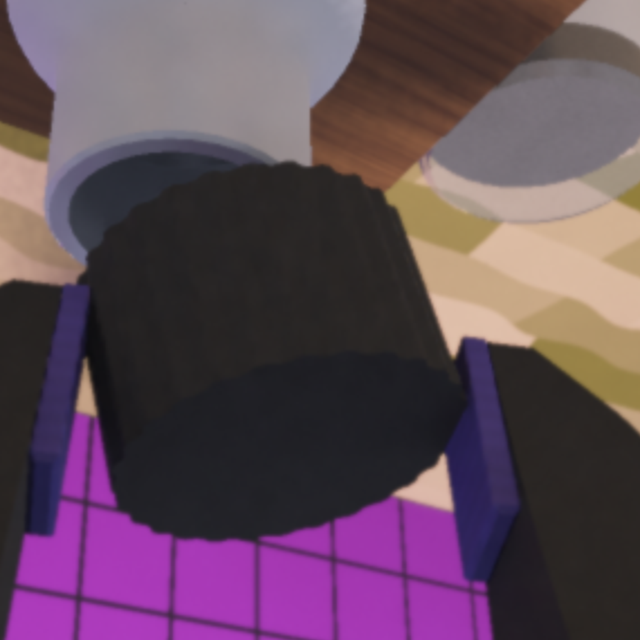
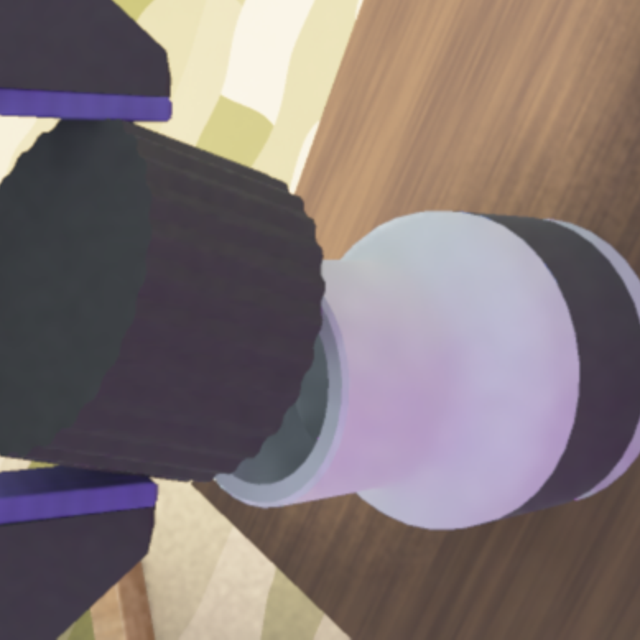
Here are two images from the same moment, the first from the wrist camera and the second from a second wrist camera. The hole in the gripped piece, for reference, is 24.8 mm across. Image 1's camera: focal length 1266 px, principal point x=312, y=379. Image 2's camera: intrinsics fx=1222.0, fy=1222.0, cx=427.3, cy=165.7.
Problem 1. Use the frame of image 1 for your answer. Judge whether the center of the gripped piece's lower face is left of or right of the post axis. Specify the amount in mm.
5.9 mm right

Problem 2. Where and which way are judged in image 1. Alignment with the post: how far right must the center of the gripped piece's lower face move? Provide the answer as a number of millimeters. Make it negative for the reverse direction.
-5.9

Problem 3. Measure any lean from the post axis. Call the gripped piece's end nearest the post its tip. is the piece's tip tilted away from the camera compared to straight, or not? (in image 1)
yes

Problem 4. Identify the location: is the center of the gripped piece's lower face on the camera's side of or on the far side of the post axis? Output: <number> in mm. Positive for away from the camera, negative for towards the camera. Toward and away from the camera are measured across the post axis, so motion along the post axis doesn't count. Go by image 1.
0.3

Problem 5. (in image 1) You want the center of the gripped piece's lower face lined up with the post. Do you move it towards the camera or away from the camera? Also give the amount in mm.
0.3 mm towards

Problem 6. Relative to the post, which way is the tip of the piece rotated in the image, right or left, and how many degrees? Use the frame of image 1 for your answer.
Left, 13 degrees
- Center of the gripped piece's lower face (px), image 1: x=243, y=277
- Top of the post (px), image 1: x=179, y=222
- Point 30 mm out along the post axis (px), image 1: x=167, y=530
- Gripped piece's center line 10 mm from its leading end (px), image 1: x=269, y=369
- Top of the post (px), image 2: x=256, y=381
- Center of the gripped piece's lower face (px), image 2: x=215, y=322
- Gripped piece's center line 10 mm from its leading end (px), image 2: x=128, y=299
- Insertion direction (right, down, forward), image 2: [0.64, 0.08, 0.77]
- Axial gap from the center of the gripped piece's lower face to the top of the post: 5.5 mm
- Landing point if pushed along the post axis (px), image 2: x=259, y=320
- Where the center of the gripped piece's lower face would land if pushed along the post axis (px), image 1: x=244, y=226

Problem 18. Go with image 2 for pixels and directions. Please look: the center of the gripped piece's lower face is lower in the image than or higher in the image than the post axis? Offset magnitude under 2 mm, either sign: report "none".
Higher
